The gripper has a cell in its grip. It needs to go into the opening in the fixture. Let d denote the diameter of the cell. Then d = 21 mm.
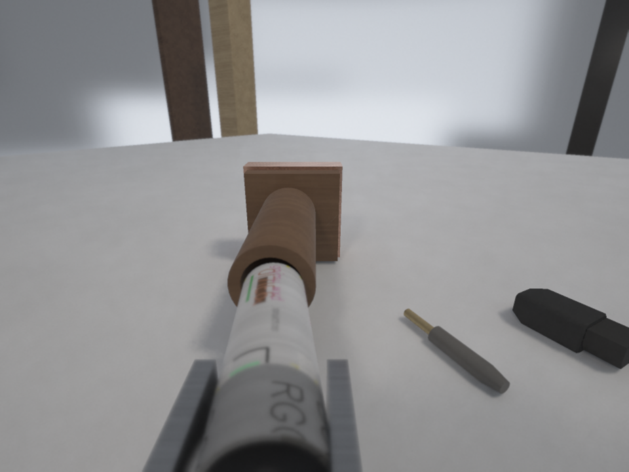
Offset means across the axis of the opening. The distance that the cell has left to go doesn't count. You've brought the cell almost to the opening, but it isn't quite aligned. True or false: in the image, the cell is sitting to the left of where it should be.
False
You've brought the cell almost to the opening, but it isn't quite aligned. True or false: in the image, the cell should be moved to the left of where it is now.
True
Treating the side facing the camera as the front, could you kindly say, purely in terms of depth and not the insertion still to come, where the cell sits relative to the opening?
In front of it
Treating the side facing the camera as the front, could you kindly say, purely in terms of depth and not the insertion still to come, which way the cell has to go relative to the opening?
Toward the back
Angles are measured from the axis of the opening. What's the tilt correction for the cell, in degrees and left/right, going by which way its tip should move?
4° right
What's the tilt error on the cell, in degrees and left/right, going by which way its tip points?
4° left
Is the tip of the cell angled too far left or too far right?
Too far left
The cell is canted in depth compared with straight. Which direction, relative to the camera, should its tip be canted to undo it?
Toward the camera
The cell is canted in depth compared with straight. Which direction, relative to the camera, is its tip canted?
Away from the camera
